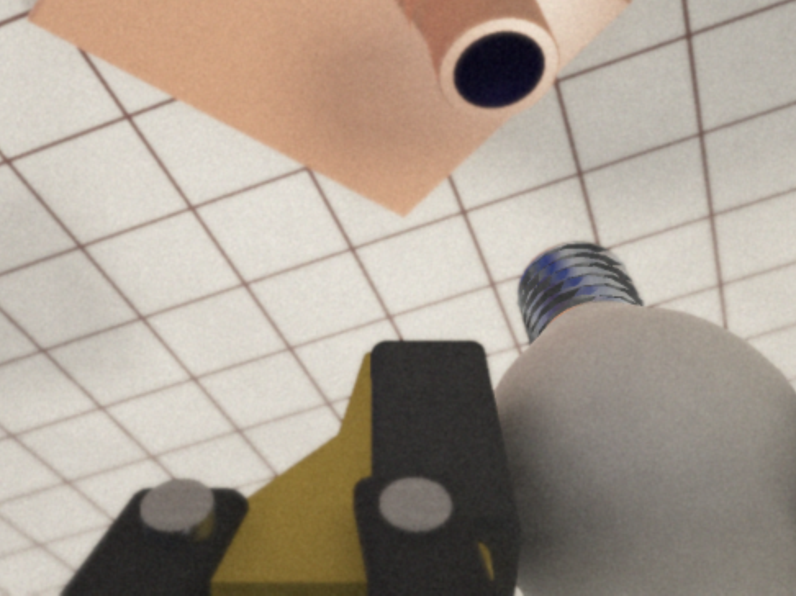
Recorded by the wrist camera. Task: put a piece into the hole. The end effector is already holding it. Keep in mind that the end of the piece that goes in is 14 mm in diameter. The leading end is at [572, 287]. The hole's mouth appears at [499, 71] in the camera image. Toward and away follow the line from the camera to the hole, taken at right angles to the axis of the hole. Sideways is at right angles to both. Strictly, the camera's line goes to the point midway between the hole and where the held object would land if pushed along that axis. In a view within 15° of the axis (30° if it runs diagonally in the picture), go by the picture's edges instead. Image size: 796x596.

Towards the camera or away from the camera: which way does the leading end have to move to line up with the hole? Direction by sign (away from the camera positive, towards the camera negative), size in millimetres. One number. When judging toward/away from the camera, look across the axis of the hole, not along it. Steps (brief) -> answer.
Leading end at [572, 287], hole at [499, 71]
Gap along the axis ≈ 43.3 mm
Pushed straight in, it lands at [496, 81]
Its miss has a component of 9.1 px away from the camera
Scale that way ≈ 5.13 px/mm
Offset = 9.1 / 5.13 = 1.8 mm
Final answer: -1.8

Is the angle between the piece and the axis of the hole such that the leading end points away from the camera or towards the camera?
away
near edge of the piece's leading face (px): [555, 243]
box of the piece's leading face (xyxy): [516, 239, 627, 333]
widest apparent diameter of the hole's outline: 96 px
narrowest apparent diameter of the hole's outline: 75 px
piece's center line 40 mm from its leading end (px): [671, 547]
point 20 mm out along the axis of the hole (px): [529, 153]
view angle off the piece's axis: 34 degrees
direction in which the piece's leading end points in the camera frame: [0.00, -0.45, 0.89]
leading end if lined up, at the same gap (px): [575, 276]
